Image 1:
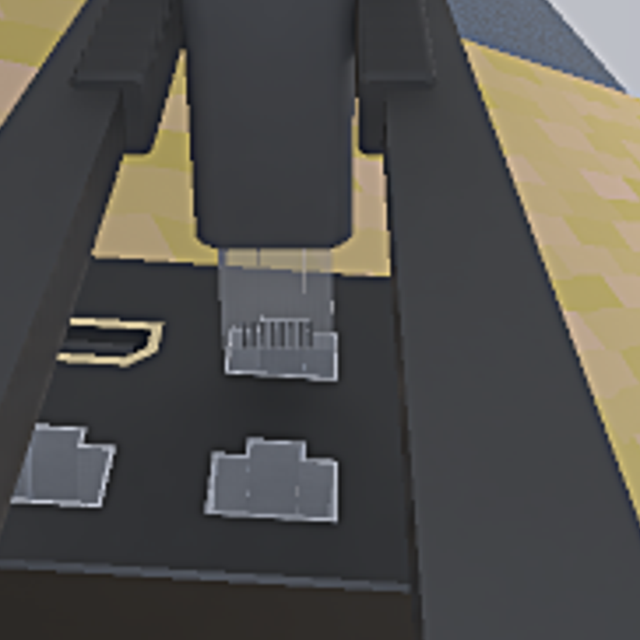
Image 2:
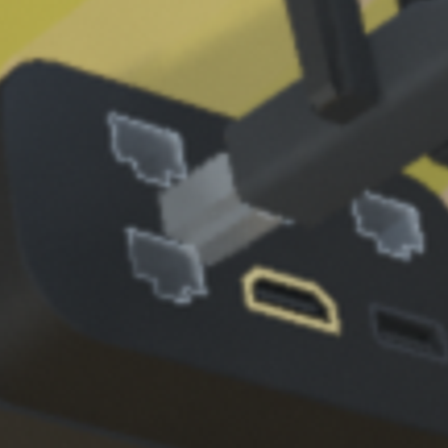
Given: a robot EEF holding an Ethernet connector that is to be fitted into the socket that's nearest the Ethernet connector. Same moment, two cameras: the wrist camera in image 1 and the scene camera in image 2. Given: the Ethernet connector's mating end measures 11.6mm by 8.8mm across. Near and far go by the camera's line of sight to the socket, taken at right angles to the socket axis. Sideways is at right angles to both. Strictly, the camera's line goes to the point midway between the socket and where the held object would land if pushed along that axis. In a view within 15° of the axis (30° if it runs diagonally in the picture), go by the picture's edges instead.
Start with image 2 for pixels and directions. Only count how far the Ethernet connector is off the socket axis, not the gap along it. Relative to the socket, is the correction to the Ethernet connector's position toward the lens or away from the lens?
Toward the lens
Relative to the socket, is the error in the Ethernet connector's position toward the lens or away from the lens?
Away from the lens
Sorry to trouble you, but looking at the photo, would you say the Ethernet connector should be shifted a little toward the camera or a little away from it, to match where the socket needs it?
toward
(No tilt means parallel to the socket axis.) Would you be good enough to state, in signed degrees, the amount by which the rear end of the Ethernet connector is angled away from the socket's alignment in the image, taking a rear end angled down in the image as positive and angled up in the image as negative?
+3°
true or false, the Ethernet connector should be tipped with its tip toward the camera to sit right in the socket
false
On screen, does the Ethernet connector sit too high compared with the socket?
Yes
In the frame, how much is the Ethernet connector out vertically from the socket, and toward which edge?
2 mm, toward the top edge
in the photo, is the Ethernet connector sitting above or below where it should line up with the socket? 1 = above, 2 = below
1
